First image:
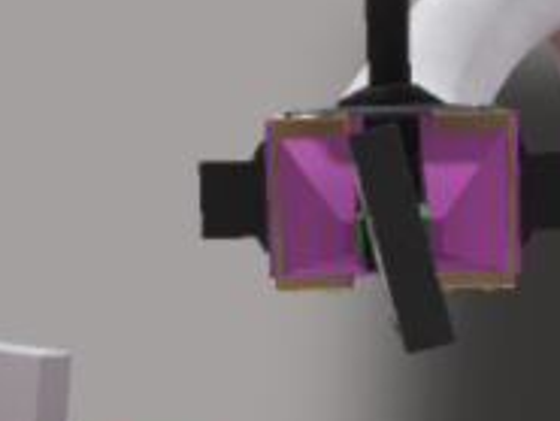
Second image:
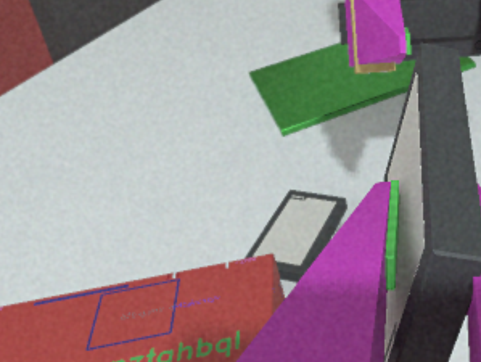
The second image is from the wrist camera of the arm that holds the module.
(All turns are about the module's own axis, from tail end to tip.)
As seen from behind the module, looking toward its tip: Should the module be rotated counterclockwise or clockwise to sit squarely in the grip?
Counterclockwise

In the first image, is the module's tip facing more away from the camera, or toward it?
Toward
